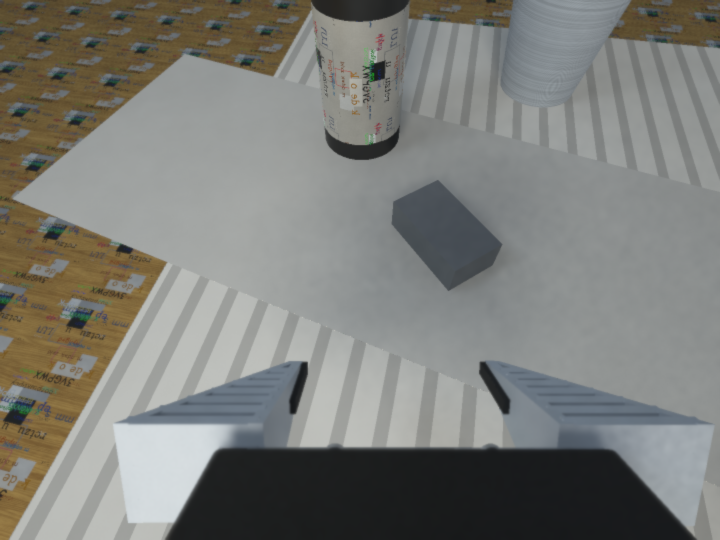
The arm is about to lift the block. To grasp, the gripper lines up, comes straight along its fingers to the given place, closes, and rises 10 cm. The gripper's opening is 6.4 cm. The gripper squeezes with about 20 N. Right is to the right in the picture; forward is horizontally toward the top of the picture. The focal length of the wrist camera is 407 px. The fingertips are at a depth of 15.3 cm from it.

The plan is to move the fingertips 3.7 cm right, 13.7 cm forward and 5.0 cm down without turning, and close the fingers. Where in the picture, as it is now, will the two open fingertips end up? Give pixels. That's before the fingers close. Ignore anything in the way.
[387, 191] and [484, 191]

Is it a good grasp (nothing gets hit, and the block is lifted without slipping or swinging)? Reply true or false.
false
